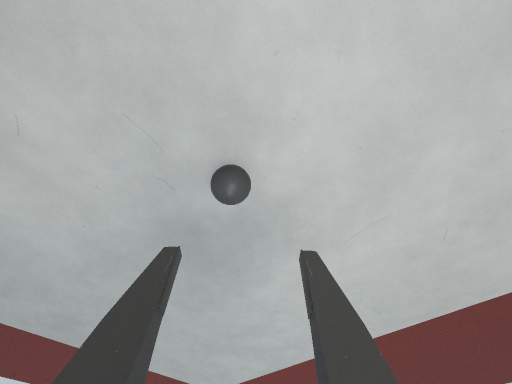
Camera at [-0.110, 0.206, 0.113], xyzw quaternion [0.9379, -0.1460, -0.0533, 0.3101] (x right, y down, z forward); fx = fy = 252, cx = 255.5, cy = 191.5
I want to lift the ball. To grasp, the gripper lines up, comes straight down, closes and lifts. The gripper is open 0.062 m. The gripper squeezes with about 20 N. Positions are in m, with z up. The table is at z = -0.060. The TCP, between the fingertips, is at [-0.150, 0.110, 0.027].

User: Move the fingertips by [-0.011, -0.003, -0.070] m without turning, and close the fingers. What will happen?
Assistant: It's held firmly, and lifts cleanly.

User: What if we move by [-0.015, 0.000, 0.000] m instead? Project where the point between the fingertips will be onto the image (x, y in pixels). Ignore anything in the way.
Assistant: [214, 258]

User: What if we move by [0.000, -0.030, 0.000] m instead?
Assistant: [258, 285]

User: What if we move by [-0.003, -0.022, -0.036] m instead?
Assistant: [250, 231]

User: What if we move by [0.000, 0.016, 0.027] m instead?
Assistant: [223, 281]
